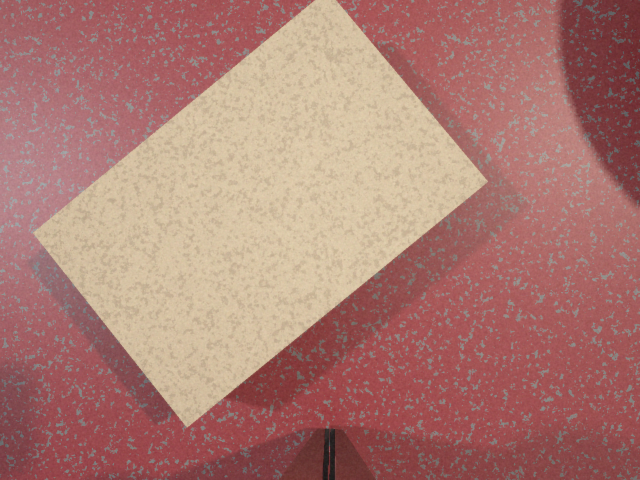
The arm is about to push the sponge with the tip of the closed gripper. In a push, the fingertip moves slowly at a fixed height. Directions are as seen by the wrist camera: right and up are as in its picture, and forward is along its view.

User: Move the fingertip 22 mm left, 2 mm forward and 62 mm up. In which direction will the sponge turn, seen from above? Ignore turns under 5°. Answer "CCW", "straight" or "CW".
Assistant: CW

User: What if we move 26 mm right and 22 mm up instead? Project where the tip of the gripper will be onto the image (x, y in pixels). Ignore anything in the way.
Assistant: [411, 365]

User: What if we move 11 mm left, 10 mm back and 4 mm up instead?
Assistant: [293, 434]

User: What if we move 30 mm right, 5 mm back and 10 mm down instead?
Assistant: [428, 472]
